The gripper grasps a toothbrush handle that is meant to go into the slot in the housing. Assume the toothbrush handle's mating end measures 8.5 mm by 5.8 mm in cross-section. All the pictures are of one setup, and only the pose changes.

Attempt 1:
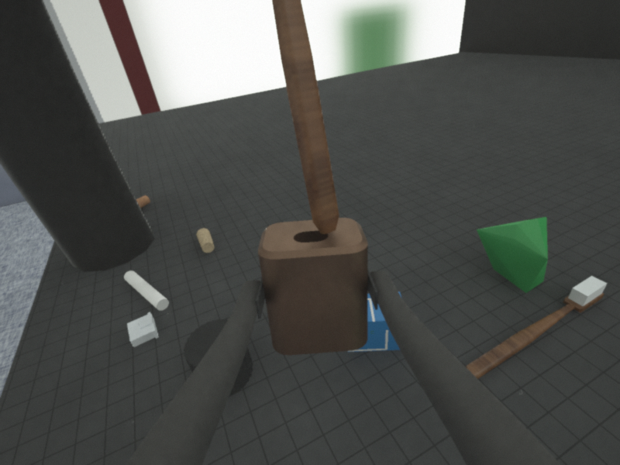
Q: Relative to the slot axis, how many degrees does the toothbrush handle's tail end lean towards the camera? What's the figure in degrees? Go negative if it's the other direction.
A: -2

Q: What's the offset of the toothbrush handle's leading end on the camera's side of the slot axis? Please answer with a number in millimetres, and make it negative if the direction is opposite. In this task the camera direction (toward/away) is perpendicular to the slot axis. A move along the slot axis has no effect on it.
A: -1.6

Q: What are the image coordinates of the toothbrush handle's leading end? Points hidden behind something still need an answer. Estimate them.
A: (328, 230)

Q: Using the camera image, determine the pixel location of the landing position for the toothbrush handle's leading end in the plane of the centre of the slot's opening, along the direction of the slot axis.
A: (328, 233)

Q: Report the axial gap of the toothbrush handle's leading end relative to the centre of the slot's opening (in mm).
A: 0.8 mm

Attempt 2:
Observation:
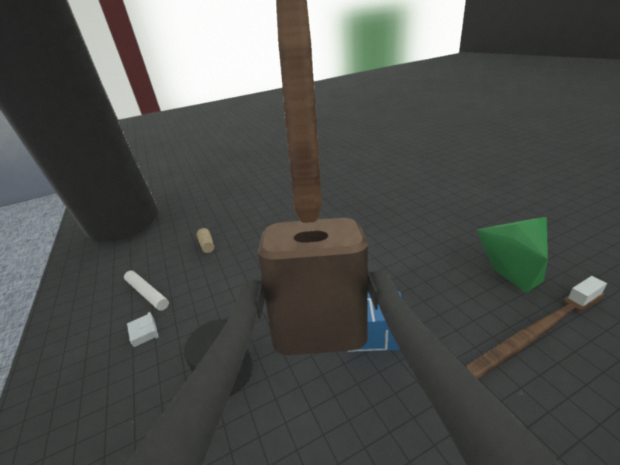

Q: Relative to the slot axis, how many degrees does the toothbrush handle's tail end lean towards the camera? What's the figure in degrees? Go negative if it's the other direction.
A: 0

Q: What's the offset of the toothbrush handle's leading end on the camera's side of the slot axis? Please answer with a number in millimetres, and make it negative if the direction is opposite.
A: -3.7

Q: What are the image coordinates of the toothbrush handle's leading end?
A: (308, 220)

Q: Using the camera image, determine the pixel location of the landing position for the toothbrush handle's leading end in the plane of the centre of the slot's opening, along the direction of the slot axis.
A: (309, 231)

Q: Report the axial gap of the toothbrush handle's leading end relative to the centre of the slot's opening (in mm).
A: 3.8 mm

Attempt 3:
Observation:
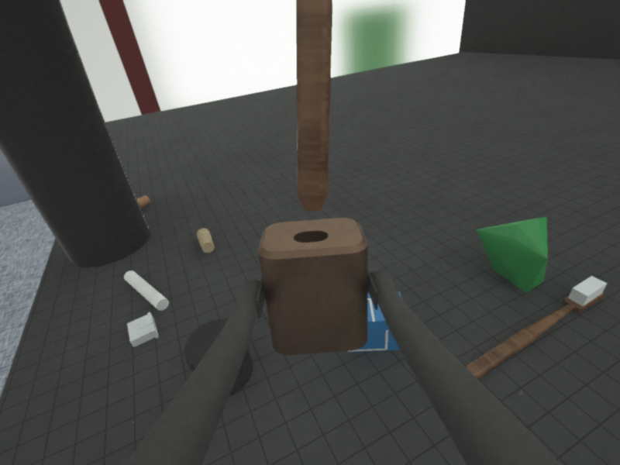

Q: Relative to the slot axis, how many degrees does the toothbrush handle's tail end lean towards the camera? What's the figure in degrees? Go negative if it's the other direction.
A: 0

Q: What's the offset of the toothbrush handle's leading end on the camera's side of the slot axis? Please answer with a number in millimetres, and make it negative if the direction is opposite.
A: 2.1

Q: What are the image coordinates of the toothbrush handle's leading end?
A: (312, 208)

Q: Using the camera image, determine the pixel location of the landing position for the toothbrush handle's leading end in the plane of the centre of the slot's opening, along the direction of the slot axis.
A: (314, 239)

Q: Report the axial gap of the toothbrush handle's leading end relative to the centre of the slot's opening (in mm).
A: 9.7 mm

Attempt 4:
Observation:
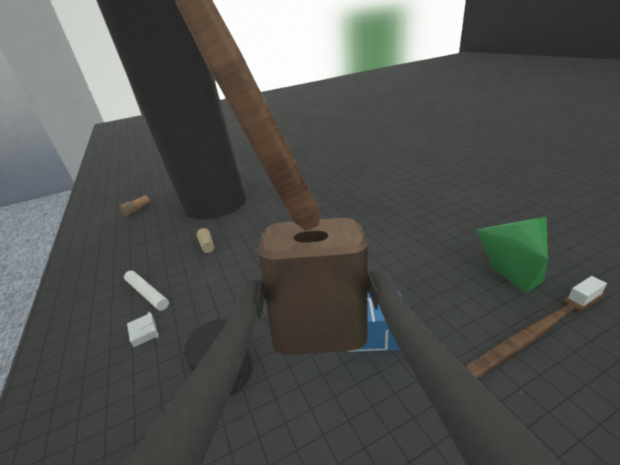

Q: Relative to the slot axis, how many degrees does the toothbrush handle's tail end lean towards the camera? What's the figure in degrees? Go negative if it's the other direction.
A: 5

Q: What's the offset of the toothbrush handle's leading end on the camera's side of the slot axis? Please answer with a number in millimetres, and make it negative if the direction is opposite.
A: 1.3

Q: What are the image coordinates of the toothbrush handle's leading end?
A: (311, 225)

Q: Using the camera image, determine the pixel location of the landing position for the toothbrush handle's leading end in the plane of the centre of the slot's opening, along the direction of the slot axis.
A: (312, 238)

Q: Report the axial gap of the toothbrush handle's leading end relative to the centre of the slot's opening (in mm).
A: 4.1 mm

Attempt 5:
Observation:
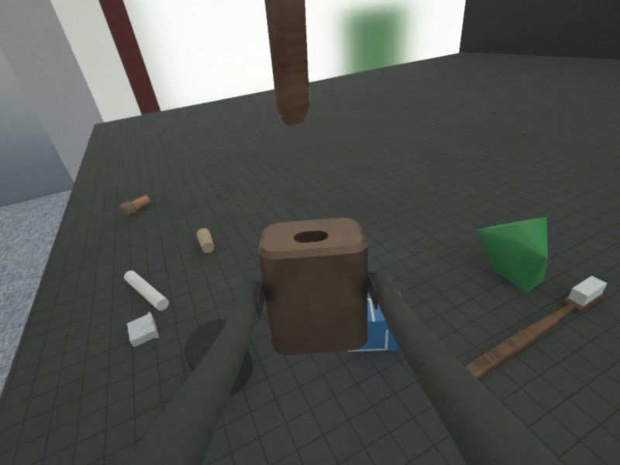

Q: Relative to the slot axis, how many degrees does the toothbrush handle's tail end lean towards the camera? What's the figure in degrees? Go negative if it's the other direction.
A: 17

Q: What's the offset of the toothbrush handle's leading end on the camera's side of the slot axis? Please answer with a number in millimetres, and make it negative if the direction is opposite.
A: 5.0

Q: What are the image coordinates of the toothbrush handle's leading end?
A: (294, 122)

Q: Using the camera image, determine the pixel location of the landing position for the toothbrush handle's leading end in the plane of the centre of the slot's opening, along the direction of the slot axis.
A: (305, 244)

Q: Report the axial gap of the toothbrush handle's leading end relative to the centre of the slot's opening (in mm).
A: 33.9 mm

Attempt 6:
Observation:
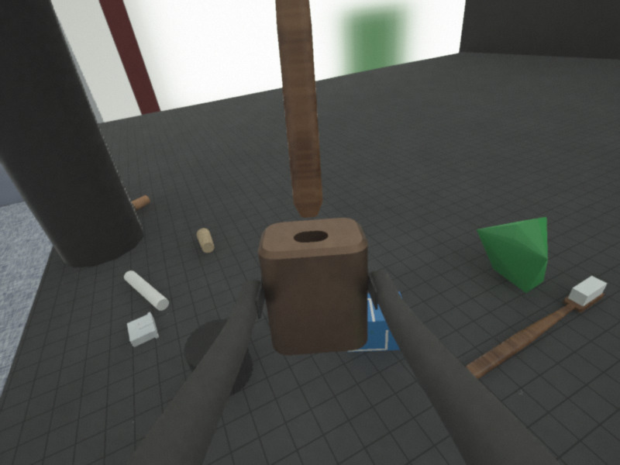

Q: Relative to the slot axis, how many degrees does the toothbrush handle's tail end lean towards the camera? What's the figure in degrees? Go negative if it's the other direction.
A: 0

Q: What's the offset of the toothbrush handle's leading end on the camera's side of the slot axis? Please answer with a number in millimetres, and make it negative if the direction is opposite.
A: 0.0

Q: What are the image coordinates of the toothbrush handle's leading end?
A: (309, 215)

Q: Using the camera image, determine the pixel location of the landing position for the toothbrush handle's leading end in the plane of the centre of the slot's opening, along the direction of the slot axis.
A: (310, 236)

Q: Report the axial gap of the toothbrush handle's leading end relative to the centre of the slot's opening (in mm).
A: 6.9 mm
